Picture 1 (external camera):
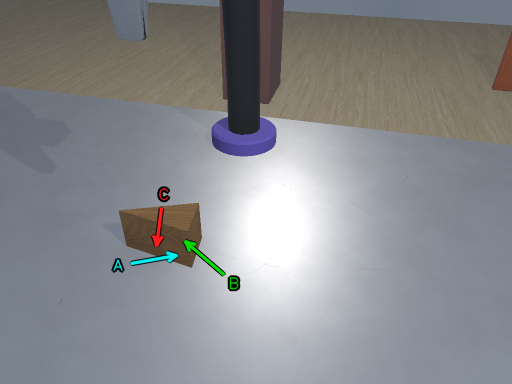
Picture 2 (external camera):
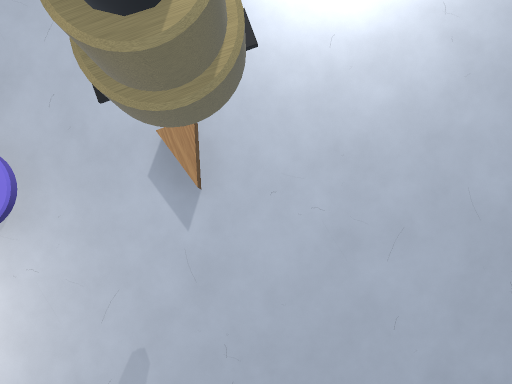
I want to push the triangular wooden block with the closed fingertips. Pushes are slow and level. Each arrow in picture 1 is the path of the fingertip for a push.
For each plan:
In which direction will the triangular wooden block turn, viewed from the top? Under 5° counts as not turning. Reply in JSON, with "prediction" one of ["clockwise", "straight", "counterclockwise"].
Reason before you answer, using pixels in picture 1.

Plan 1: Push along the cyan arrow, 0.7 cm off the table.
Center of mass: (171, 232)
Path: (131, 263) to (176, 255)
Looking along the push, its line passes 1.5 cm right of the center of mass.
Pushing on the right turns it counterclockwise.
Answer: {"prediction": "counterclockwise"}
